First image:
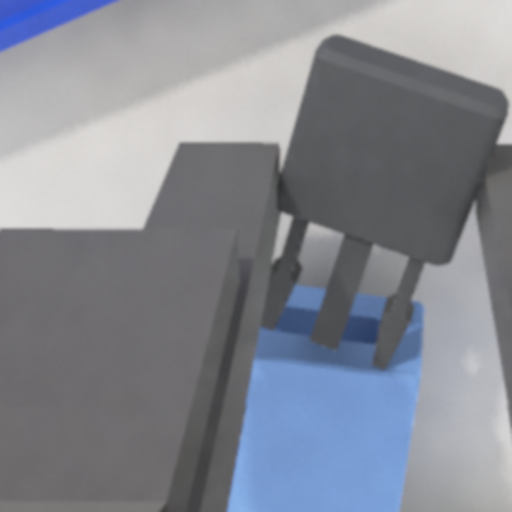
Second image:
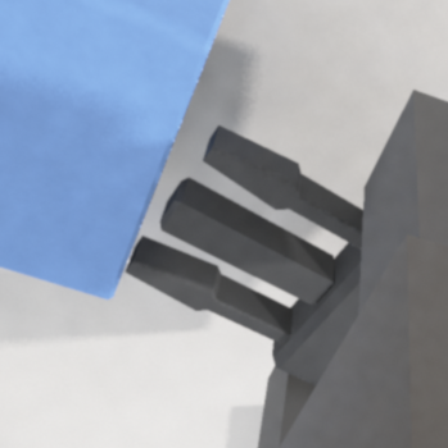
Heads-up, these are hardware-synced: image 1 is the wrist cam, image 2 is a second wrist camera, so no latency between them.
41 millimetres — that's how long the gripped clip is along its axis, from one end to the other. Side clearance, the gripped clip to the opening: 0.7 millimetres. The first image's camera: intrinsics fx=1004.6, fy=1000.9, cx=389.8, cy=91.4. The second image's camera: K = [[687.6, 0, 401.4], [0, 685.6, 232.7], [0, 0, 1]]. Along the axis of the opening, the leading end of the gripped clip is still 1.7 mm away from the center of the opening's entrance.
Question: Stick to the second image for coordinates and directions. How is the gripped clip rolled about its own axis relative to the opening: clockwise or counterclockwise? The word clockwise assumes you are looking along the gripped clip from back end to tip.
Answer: Clockwise
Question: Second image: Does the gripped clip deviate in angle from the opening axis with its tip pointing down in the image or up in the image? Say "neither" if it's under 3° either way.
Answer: Up
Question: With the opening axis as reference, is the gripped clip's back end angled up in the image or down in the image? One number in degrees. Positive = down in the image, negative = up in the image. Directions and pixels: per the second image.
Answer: 8
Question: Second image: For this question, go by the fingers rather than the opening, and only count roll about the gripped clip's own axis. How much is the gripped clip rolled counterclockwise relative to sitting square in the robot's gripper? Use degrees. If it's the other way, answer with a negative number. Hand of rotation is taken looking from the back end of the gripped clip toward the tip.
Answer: -10
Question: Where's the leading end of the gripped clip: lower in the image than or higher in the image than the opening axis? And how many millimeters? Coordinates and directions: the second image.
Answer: Lower, 5.6 mm
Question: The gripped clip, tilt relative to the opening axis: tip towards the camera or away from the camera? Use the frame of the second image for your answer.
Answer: Towards
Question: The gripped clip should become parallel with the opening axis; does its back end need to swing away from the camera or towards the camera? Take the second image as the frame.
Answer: Towards
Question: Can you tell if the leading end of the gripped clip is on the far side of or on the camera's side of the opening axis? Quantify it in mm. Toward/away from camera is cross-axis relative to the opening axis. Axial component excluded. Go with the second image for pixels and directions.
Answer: Camera's side, 2.1 mm
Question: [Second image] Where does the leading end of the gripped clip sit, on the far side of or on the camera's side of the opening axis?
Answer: Camera's side
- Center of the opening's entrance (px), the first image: (307, 322)
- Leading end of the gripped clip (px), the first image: (326, 338)
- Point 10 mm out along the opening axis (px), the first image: (313, 262)
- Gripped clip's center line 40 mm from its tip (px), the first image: (412, 79)
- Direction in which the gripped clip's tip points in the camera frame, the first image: [-0.28, 0.87, 0.41]
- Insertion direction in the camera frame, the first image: [-0.11, 0.91, 0.40]
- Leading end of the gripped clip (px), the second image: (170, 200)
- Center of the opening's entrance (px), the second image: (174, 141)
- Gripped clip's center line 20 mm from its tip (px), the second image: (339, 288)
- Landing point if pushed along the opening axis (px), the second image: (153, 194)
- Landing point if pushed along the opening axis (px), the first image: (325, 348)
